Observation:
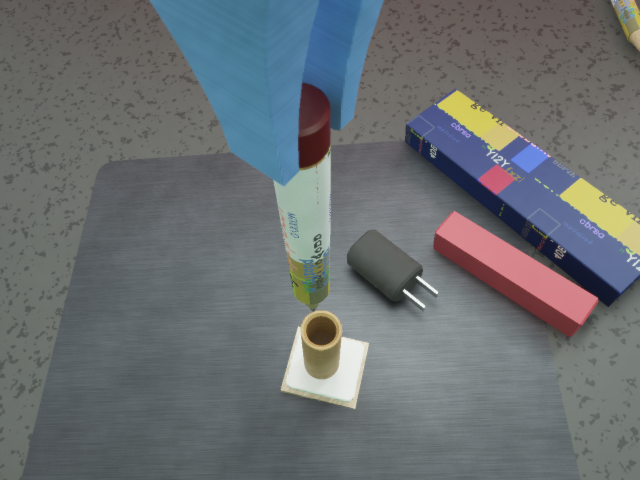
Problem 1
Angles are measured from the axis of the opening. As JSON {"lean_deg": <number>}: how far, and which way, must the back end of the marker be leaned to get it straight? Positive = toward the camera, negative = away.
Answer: {"lean_deg": -3}
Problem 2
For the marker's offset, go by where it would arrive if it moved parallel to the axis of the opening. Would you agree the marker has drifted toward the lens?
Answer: Yes
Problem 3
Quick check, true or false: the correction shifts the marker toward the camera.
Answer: False
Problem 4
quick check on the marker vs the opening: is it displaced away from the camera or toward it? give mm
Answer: toward the camera, 4.3 mm
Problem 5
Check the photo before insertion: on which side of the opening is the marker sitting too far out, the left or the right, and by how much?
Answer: The left, 3.6 mm
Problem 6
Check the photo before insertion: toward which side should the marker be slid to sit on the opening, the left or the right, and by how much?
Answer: The right, 3.6 mm
